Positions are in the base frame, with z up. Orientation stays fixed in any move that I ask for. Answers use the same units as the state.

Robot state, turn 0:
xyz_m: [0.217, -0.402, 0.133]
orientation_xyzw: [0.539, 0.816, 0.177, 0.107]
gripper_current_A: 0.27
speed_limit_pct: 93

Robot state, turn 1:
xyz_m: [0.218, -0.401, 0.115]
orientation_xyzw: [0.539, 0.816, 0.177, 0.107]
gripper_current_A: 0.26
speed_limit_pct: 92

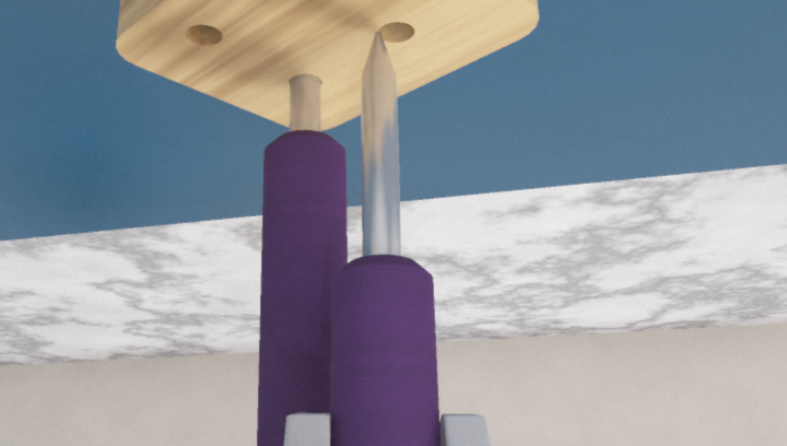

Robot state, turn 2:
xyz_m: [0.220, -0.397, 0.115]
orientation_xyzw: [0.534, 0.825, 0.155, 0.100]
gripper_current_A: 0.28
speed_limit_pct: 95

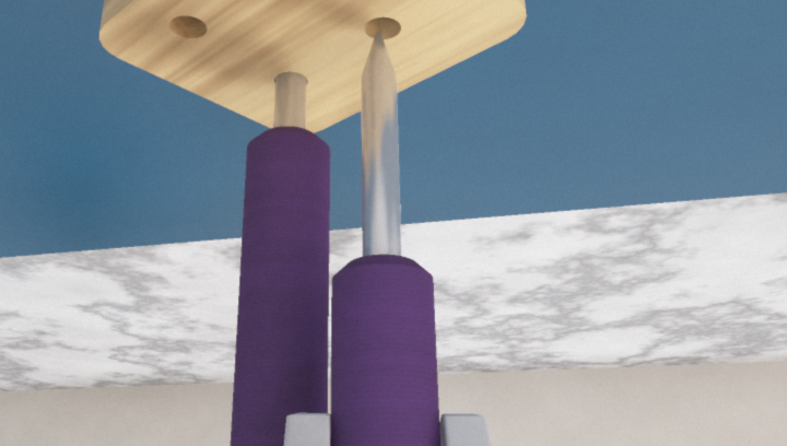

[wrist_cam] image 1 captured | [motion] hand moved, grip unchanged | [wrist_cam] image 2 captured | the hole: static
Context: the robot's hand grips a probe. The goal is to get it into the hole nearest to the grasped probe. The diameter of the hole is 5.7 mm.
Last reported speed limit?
95%
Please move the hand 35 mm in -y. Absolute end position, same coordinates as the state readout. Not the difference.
[0.220, -0.432, 0.115]
